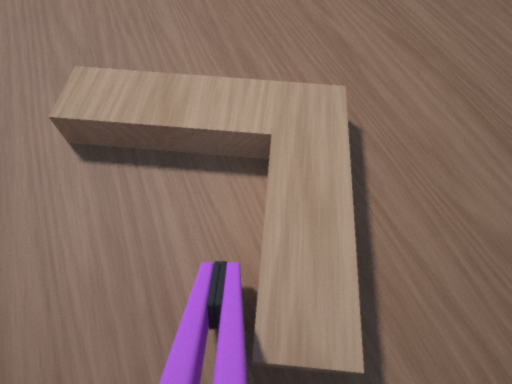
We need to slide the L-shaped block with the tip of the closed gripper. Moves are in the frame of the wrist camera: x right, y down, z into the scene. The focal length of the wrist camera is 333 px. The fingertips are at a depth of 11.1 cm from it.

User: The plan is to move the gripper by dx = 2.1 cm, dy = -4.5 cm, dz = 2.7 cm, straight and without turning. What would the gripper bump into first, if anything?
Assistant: The L-shaped block
